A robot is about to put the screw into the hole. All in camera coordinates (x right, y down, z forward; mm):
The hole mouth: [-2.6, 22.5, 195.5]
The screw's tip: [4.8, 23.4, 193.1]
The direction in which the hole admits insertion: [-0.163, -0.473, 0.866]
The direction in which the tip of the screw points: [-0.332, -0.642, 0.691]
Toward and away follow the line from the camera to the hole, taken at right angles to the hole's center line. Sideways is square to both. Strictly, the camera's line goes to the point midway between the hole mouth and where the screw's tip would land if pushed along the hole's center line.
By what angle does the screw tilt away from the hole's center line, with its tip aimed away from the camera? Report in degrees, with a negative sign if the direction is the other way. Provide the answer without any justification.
-16
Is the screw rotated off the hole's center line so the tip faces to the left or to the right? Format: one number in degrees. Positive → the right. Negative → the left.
-7
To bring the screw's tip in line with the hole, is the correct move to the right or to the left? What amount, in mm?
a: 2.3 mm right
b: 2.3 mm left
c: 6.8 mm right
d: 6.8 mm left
d
